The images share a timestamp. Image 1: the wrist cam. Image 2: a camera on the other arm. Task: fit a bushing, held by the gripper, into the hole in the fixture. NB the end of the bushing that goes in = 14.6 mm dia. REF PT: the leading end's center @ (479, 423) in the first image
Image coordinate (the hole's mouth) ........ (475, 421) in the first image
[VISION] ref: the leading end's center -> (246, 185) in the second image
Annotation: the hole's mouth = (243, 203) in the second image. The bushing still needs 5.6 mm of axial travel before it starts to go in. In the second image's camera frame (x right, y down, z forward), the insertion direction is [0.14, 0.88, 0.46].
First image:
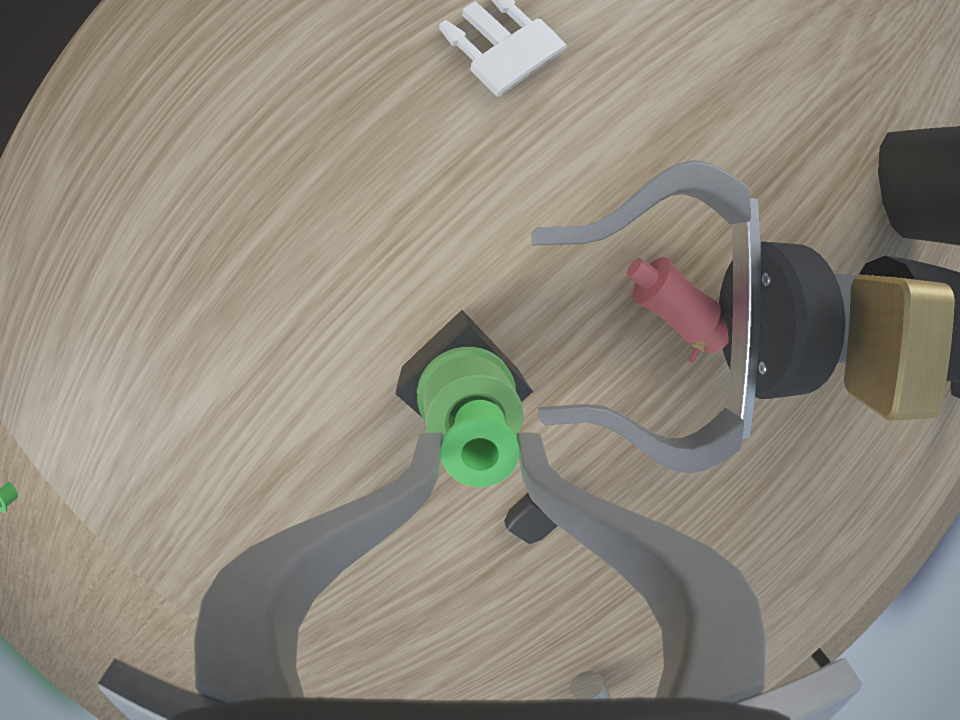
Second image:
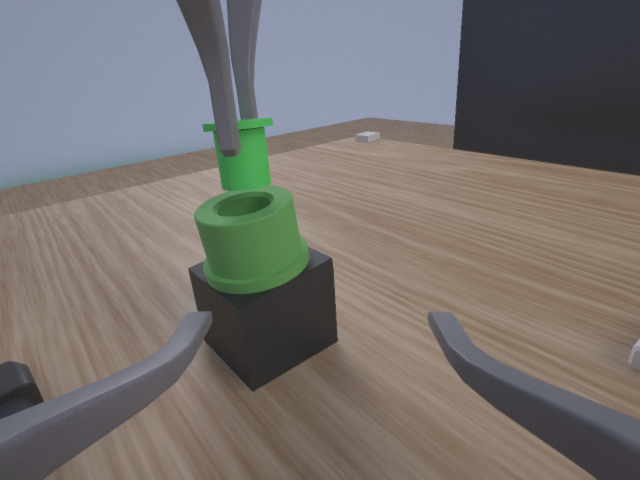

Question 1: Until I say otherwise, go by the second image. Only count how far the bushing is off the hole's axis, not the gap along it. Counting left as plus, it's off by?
-2.2 mm

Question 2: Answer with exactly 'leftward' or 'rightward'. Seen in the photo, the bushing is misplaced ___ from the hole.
rightward

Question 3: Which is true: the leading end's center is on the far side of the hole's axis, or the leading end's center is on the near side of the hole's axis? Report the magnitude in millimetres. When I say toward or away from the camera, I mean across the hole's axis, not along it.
Near side, 1.0 mm

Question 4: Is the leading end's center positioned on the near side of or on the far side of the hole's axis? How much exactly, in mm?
Near side, 1.0 mm

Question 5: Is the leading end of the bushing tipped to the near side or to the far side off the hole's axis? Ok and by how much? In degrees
Near side, 9°

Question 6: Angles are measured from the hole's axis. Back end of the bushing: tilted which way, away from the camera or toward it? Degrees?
Away from the camera, 9°
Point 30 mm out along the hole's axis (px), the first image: (495, 477)
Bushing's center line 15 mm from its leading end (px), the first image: (479, 447)
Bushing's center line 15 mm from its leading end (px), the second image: (239, 134)
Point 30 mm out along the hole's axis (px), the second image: (218, 102)
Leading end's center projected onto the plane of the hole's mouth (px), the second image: (250, 202)
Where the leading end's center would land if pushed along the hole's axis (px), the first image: (476, 414)
